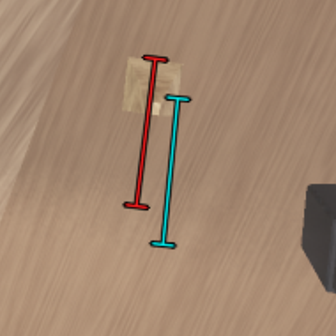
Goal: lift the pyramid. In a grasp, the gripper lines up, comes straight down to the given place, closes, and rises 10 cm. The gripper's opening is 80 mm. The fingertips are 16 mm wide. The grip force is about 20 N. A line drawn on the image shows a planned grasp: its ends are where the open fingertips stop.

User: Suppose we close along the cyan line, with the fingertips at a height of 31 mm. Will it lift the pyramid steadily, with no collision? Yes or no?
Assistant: No
